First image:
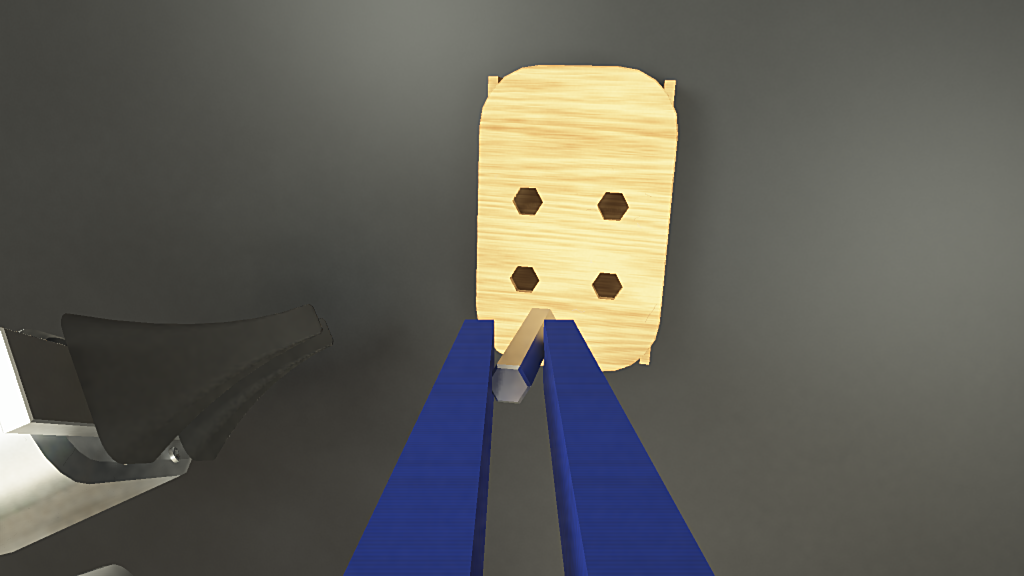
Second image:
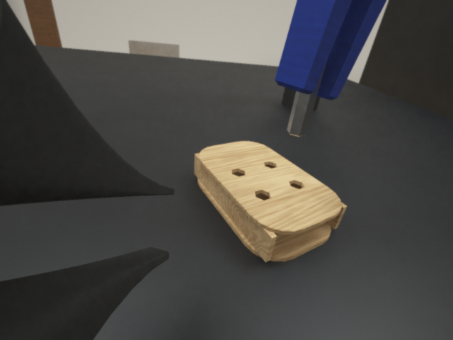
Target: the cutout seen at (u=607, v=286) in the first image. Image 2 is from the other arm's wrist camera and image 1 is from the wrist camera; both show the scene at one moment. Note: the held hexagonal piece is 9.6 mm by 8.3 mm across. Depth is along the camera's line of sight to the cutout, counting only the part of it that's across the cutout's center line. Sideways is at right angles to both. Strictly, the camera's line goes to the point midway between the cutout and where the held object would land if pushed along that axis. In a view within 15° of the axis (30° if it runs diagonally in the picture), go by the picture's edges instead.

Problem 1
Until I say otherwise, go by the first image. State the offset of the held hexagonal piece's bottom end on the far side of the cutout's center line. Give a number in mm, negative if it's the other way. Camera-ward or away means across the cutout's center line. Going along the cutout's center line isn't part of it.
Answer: 6.4
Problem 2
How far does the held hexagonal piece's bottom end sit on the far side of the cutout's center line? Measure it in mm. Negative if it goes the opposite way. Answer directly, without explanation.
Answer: 6.4
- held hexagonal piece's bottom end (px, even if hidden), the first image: x=541, y=322
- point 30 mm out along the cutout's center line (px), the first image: x=599, y=313
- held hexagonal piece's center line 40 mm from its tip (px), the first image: x=510, y=380
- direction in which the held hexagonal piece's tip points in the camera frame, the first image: [0.20, -0.25, 0.95]
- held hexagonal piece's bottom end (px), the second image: x=296, y=133
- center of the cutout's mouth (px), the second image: x=296, y=184
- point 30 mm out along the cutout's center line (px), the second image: x=309, y=139
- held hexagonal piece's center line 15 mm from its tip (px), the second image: x=303, y=103
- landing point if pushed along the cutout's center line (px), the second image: x=280, y=191
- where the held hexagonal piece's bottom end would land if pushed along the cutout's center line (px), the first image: x=559, y=288
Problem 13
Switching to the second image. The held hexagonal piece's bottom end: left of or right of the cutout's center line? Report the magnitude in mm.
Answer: left, 7.6 mm
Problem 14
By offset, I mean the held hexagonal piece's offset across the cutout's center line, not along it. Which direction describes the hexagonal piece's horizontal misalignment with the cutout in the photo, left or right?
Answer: Left
